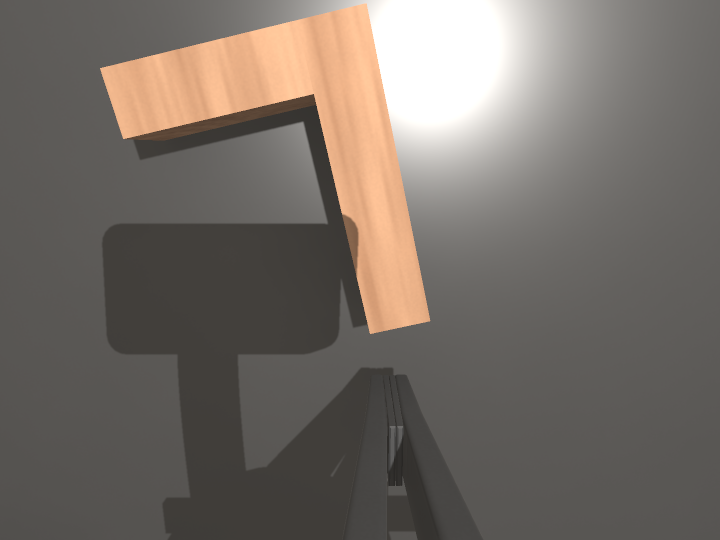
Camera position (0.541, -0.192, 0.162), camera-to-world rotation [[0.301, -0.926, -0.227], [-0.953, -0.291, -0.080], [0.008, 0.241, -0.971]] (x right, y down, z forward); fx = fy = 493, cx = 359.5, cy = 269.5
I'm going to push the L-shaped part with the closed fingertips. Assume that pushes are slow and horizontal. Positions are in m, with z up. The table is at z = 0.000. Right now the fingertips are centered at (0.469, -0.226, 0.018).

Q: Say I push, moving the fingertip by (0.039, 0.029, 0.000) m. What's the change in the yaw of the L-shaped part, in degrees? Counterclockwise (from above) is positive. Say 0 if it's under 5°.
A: 0
